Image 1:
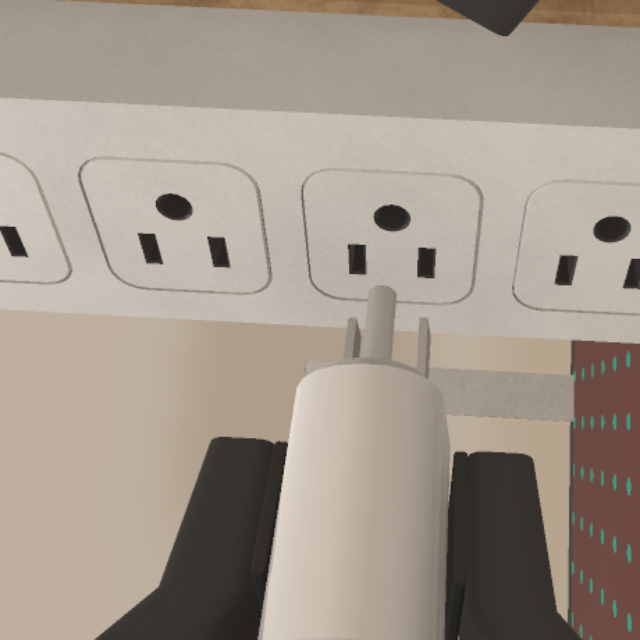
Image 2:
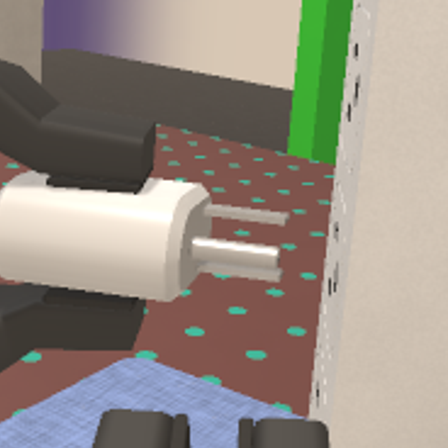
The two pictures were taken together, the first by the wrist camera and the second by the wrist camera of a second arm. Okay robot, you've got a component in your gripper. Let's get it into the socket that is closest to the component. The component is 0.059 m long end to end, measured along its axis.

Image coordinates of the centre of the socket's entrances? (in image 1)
(392, 241)

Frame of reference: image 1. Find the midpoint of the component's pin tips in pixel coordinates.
(386, 310)

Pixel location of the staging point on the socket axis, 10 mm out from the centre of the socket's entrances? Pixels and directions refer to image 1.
(387, 283)

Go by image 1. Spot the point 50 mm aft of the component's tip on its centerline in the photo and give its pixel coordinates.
(360, 616)

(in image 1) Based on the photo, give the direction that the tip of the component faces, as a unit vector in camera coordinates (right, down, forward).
[0.05, -0.78, 0.62]

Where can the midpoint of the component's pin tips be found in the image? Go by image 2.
(282, 252)

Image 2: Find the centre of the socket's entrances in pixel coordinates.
(334, 267)

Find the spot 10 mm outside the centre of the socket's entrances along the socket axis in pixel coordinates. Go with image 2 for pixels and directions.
(286, 263)

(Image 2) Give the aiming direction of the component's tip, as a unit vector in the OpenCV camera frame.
[0.99, 0.12, -0.12]

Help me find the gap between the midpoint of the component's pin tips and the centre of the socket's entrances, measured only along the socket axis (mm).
11 mm

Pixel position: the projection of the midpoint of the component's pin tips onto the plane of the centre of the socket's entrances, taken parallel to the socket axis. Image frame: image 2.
(332, 257)

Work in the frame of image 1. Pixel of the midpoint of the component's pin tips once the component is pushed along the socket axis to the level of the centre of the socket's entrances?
(391, 264)

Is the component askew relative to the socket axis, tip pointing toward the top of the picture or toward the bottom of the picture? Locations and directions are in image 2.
Down

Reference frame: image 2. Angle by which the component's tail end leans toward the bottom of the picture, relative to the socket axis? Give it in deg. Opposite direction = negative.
-2.3

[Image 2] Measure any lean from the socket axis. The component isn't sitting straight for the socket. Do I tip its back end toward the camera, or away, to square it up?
Toward

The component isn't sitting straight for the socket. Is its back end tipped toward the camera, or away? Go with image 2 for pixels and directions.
Away

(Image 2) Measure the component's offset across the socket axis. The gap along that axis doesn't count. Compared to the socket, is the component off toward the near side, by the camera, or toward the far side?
Toward the far side, 6 mm.

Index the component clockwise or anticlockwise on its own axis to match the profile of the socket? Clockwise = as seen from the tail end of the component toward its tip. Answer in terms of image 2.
Clockwise

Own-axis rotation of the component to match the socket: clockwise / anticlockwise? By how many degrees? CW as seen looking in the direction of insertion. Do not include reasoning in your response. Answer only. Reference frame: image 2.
Clockwise, 6.0 degrees
